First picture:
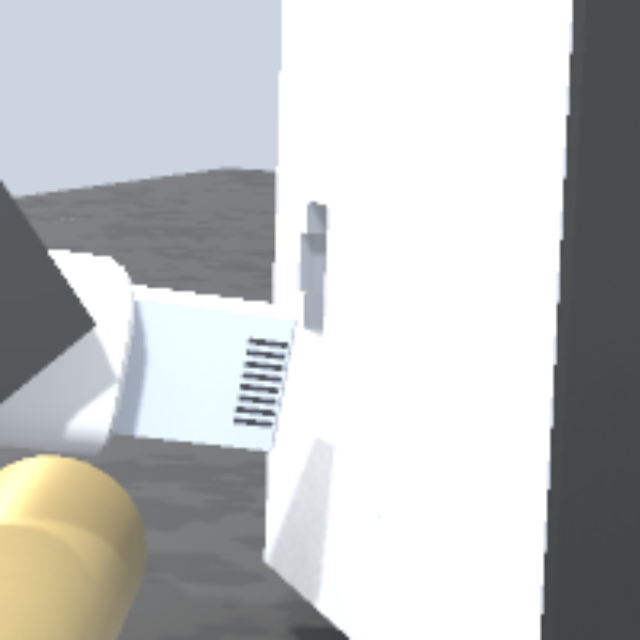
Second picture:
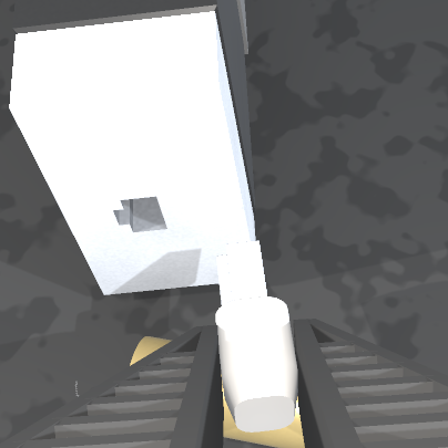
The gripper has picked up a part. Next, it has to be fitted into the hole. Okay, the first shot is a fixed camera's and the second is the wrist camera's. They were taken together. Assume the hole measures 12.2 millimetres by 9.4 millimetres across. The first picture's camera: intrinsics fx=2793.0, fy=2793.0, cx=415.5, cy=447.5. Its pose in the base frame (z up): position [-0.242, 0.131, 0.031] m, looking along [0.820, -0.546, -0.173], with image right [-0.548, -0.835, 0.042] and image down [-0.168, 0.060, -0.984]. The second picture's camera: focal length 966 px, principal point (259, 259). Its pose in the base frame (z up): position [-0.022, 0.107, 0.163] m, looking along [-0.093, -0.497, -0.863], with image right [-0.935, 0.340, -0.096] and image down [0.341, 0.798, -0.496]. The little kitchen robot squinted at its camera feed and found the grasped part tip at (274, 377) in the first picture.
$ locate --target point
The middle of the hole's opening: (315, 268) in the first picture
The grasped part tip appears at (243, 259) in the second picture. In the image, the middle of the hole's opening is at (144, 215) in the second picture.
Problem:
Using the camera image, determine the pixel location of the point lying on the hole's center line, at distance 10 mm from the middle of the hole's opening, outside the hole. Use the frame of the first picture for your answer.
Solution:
(210, 267)
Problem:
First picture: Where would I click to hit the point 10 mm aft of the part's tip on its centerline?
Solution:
(163, 363)
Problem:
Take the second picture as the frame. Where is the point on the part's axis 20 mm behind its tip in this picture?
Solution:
(254, 341)
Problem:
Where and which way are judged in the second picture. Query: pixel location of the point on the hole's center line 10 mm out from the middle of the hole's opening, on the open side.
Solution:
(144, 257)
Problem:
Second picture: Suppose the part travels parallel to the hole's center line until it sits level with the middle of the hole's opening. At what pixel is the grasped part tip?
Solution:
(241, 224)
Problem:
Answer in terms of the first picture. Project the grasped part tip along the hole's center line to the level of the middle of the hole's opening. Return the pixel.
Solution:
(367, 377)
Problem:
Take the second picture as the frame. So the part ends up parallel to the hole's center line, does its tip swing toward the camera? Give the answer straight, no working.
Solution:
yes
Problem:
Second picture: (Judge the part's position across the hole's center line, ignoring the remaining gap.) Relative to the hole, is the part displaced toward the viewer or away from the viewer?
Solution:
Away from the viewer
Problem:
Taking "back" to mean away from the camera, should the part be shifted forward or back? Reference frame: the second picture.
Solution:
forward
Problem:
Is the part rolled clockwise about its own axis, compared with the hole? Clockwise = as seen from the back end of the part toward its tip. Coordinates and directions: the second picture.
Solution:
yes
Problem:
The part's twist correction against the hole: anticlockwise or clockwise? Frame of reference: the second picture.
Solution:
The twist correction is anticlockwise.
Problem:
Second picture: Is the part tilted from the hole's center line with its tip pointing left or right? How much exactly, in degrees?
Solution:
3° left
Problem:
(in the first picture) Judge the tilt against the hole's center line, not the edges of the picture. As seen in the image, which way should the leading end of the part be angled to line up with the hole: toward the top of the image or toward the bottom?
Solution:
top
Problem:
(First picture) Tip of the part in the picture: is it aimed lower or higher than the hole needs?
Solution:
lower
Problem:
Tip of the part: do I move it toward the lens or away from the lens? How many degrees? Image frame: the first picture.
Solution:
Toward the lens, 5°
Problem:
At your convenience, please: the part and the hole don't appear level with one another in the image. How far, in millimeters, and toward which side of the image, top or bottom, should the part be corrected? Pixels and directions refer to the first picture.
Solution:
Toward the top, 9.8 mm
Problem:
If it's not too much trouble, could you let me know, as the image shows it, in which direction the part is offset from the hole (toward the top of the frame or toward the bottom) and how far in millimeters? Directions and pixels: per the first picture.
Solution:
Toward the bottom of the frame, 9.8 mm
